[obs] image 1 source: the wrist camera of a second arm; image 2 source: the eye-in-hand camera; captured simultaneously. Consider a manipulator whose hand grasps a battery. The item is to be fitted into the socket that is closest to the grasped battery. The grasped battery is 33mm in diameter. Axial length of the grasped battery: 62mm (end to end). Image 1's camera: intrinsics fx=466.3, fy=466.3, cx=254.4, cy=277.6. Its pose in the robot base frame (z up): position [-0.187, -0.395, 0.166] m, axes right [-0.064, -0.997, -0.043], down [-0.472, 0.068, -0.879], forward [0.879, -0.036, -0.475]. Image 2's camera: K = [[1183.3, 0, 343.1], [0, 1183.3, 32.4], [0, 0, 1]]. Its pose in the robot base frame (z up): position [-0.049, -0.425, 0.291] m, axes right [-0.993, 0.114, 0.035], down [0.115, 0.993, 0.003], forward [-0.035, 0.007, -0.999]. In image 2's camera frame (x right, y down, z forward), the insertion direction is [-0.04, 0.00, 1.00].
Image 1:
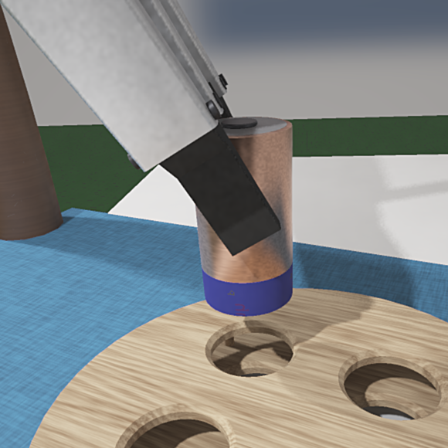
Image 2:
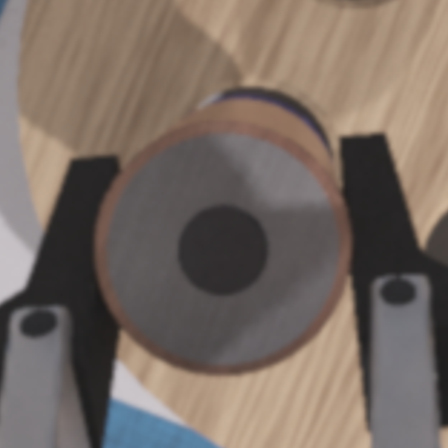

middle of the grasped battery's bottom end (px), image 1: (248, 293)
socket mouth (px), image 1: (251, 346)
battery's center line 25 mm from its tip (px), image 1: (245, 231)
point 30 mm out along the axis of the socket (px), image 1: (248, 280)
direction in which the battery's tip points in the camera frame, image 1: [0.04, 0.88, 0.48]
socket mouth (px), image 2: (251, 169)
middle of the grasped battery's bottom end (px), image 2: (243, 186)
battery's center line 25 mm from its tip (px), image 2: (237, 207)
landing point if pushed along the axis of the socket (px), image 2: (249, 170)
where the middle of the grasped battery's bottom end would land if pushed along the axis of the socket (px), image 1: (251, 345)
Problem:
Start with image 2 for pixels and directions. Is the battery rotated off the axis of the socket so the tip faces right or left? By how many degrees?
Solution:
0°
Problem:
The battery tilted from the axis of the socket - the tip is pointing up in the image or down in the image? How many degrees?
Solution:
0°
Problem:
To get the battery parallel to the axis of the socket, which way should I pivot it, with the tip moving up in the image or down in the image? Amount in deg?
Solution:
0°
